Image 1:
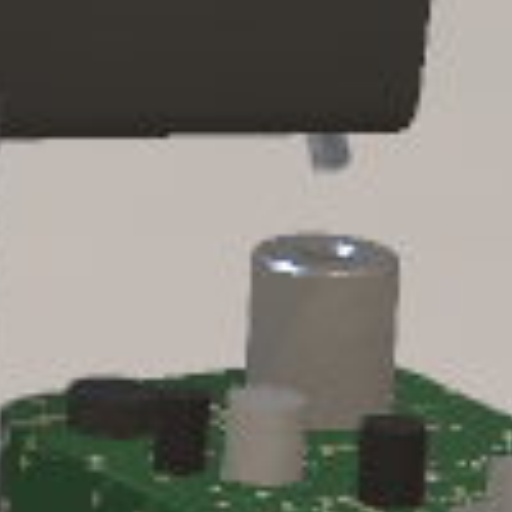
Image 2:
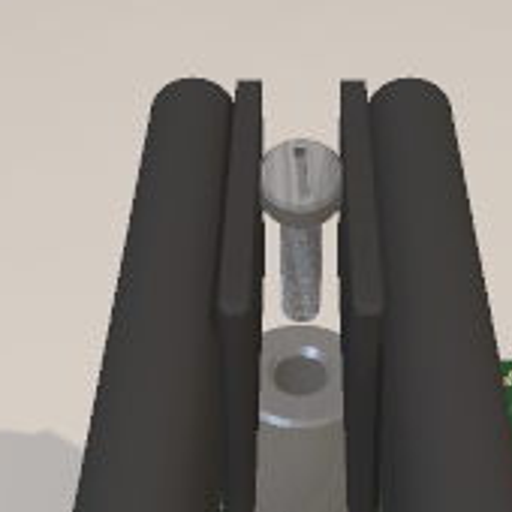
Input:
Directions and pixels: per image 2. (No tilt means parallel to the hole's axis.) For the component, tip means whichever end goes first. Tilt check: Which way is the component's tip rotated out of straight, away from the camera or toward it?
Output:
The tip is rotated 18° away from the camera.
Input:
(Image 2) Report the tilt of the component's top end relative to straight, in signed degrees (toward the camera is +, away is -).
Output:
+18°
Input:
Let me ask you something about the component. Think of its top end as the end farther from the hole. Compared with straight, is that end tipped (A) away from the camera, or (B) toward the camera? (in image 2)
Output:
B
